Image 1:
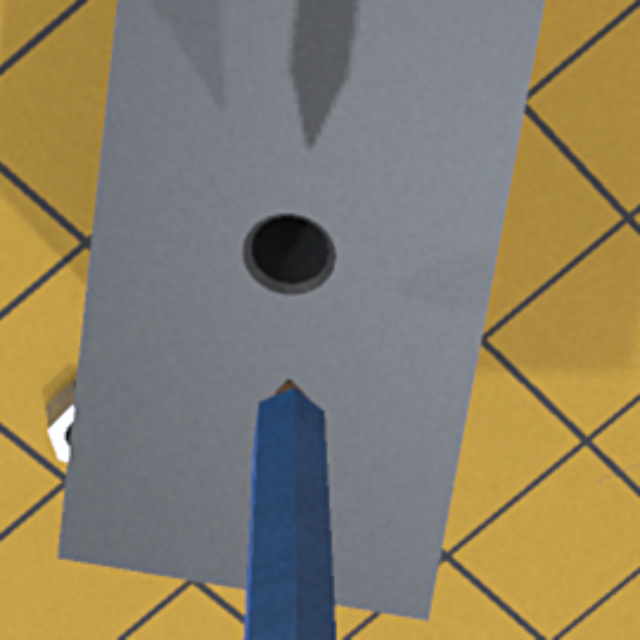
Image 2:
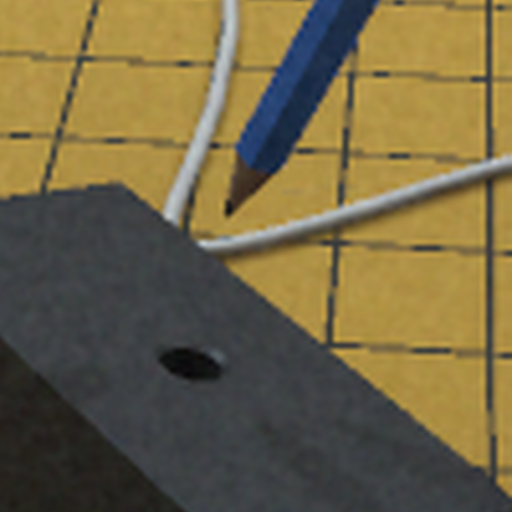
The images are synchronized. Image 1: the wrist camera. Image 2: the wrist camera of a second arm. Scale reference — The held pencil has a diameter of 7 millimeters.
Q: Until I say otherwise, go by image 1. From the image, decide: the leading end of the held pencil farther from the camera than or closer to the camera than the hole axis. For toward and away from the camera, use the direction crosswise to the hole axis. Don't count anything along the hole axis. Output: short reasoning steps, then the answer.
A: Image 1: leading end at (289, 382), hole at (289, 254)
Image 2: leading end at (226, 215), hole at (192, 360)
Let g be the gap along the axis, d the offset away from image 1's camera, and s the offset to the right in image 1
s ≈ 1.9 mm
In image 1 it looks 11.8 mm out along the axis: 0.56 g + 0.83 d - 0.01 s = 11.8
In image 2 it looks 18.6 mm out along the axis: 0.86 g + 0.35 d - 0.36 s = 18.6
Solving: g = 22.9 mm, d = -1.2 mm
So: closer

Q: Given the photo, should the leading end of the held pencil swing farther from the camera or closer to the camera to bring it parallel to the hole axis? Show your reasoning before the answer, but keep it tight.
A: If it were straight, the held pencil would be seen about 37° from end-on
It's seen about 19° from end-on
Its rear end leans 37 - 19 = 18° closer to the camera, so its leading end points farther from the camera
So: closer

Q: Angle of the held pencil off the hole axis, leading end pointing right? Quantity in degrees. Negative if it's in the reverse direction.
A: -3
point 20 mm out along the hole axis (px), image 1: (271, 370)
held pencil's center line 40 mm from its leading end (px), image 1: (289, 570)
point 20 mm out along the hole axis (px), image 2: (227, 228)
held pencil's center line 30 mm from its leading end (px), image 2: (326, 38)
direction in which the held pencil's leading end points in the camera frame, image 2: [-0.41, 0.60, 0.68]
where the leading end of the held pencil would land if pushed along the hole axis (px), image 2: (186, 366)
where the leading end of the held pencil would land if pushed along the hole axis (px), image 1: (307, 249)

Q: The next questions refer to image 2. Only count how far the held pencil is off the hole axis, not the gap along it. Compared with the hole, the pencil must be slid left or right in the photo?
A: Right
